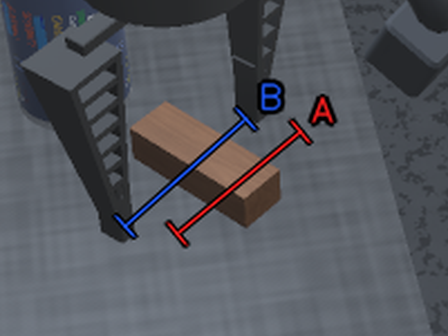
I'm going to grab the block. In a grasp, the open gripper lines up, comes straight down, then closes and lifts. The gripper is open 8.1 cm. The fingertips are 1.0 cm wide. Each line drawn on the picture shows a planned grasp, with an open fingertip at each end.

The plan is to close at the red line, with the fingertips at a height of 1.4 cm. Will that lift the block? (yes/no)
yes
